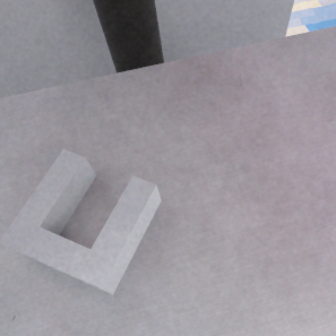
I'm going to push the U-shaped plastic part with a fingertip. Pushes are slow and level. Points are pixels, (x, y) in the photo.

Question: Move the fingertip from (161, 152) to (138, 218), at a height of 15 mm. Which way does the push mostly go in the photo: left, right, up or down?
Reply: down

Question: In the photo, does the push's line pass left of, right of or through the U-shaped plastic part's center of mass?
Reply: Right of it

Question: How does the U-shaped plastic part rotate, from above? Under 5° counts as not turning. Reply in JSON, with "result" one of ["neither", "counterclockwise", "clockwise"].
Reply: {"result": "clockwise"}
